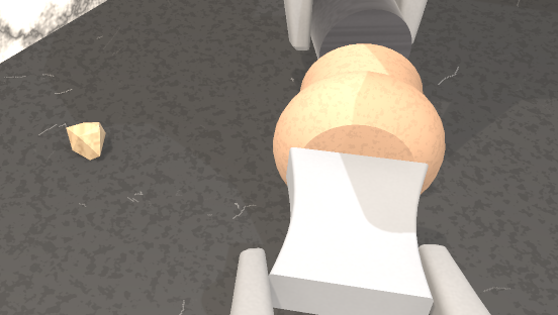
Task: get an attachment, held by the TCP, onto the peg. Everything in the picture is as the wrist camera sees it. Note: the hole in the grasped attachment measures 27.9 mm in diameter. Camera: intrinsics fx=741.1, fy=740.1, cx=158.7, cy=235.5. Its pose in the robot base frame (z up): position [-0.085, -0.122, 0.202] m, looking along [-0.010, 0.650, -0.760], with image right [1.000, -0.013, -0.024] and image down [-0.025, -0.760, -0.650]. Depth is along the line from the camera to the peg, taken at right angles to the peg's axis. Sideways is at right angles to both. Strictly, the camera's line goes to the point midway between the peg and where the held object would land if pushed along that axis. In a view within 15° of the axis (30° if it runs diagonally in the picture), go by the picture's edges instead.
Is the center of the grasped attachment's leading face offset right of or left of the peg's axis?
Left

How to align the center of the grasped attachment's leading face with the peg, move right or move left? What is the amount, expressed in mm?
Right, 5.3 mm

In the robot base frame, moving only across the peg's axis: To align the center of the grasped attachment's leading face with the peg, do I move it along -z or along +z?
+z

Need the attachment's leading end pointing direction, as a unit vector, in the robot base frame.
[0.23, 0.97, -0.07]

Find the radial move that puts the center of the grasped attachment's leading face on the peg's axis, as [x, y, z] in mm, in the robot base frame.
[4.8, 0.2, 2.3]

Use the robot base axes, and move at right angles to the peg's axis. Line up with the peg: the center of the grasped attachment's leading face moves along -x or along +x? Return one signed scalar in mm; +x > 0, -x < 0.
4.8

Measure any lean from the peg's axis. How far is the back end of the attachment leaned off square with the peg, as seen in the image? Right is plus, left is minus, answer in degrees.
-13°

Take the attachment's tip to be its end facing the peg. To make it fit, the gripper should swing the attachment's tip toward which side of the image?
Left
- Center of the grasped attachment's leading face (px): [360, 95]
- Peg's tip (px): [365, 51]
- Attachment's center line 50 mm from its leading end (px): [351, 224]
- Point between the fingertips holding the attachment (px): [339, 258]
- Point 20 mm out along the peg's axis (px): [381, 91]
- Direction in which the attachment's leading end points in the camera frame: [0.22, -0.70, 0.68]
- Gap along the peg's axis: 18.5 mm
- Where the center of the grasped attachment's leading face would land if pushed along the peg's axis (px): [346, 59]
